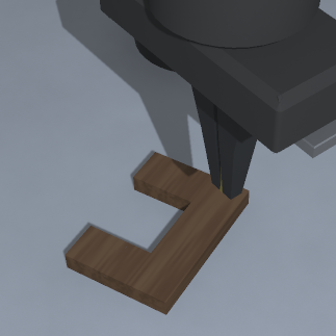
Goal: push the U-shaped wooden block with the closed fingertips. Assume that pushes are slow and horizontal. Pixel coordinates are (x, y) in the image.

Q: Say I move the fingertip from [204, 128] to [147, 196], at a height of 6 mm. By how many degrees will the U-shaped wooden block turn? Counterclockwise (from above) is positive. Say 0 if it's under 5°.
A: 15
